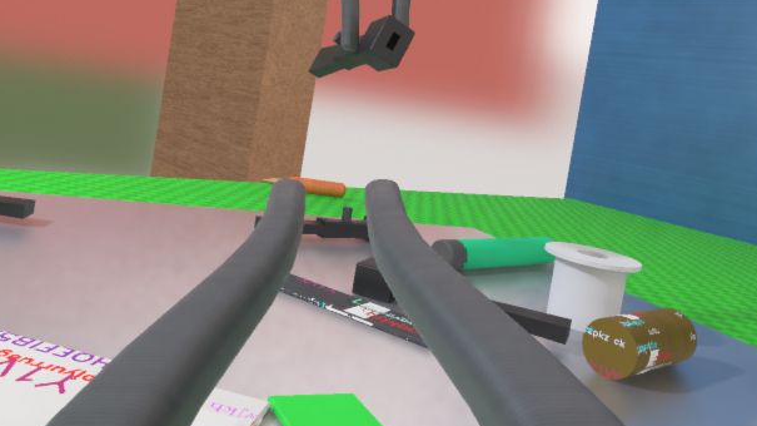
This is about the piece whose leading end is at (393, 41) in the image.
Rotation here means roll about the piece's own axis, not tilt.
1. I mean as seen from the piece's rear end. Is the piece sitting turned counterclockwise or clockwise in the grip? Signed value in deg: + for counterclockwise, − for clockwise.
+29
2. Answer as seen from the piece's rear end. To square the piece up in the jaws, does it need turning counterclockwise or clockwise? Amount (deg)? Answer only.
29° clockwise
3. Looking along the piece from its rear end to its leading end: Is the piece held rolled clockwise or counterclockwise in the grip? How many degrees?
29° counterclockwise
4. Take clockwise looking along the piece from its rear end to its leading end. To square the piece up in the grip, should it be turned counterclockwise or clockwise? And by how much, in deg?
29° clockwise
